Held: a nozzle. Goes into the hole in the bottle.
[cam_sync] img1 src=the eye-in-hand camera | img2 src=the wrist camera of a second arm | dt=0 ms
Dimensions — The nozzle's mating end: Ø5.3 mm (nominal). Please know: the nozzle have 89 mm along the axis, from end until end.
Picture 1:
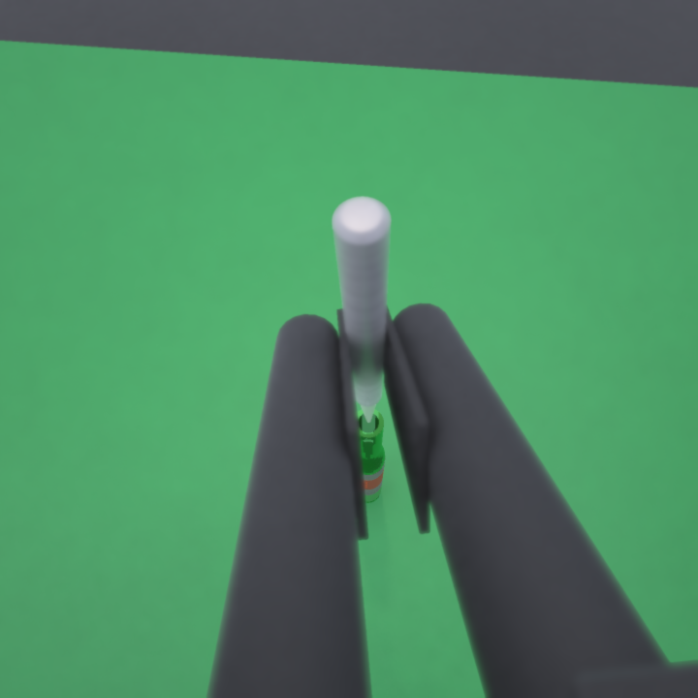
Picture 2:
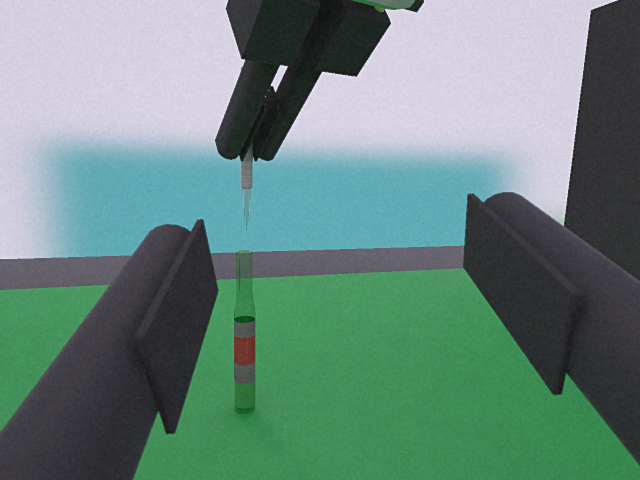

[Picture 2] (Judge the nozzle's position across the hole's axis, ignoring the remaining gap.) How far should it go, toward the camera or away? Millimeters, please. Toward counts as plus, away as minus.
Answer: -4 mm
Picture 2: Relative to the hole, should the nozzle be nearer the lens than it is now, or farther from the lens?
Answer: Farther
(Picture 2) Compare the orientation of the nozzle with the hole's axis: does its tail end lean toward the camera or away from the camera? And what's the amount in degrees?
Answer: Toward, 4°
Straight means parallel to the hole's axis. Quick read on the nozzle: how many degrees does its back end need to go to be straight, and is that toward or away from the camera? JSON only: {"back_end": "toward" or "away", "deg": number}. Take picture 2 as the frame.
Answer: {"back_end": "away", "deg": 4}
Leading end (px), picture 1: (368, 420)
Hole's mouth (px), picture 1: (368, 422)
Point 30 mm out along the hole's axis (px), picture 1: (368, 384)
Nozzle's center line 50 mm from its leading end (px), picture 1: (366, 350)
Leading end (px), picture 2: (246, 229)
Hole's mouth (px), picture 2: (244, 251)
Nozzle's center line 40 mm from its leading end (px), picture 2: (246, 159)
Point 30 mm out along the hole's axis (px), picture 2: (244, 200)
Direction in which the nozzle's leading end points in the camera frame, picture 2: [-0.05, 0.97, 0.24]
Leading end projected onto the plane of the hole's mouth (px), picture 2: (246, 252)
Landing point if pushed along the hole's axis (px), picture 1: (368, 435)
